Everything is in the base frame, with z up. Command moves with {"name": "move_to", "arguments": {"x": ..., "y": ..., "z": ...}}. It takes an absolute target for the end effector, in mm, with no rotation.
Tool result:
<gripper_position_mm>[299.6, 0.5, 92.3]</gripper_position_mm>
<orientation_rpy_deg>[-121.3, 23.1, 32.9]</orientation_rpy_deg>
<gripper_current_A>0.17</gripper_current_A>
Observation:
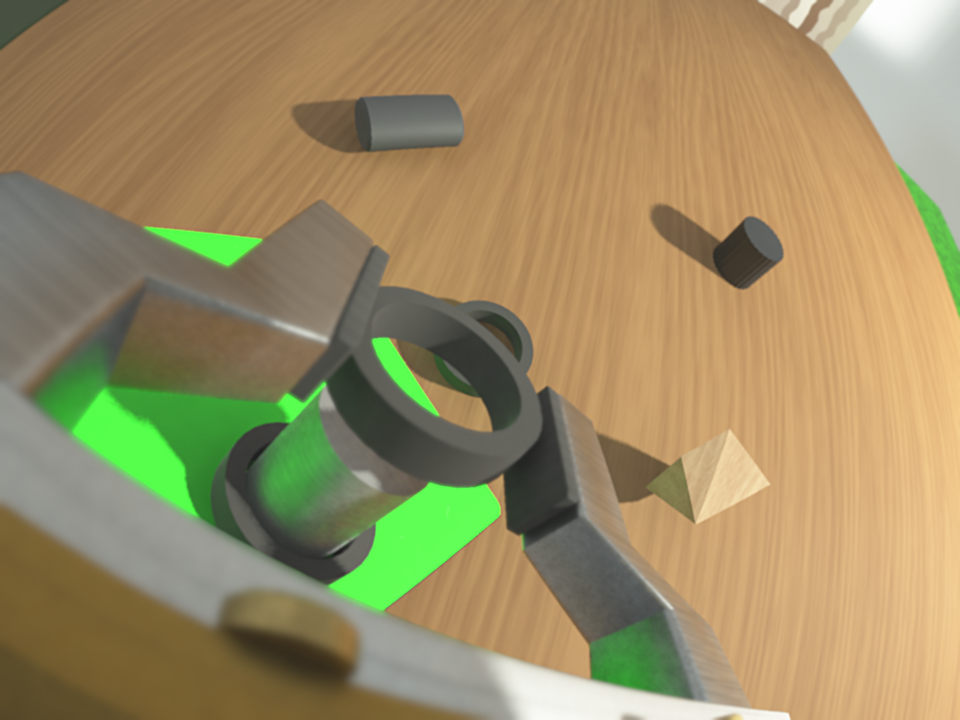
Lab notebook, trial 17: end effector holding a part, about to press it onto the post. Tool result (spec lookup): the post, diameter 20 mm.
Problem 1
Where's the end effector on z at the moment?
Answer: 92.3 mm

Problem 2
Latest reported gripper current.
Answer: 0.17 A
